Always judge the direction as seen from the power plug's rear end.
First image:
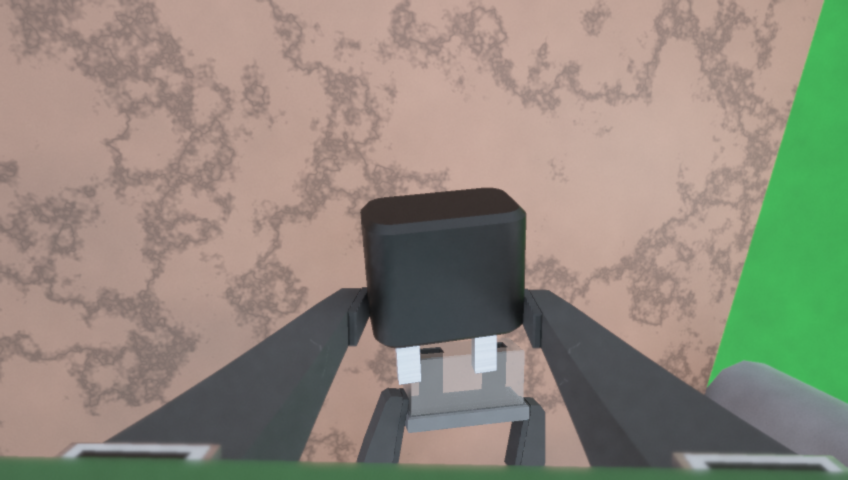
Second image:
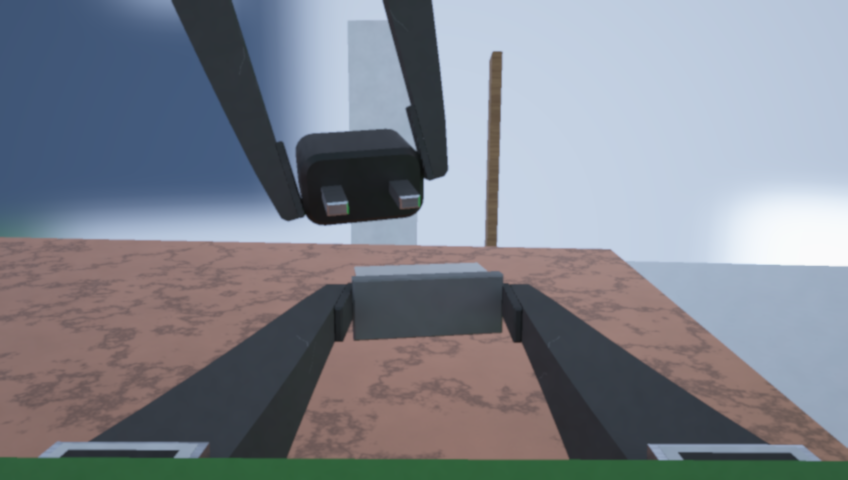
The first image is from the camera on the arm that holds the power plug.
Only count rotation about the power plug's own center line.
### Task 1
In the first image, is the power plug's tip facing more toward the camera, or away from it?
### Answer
Away
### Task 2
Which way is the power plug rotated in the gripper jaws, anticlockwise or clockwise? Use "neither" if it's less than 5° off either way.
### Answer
Anticlockwise
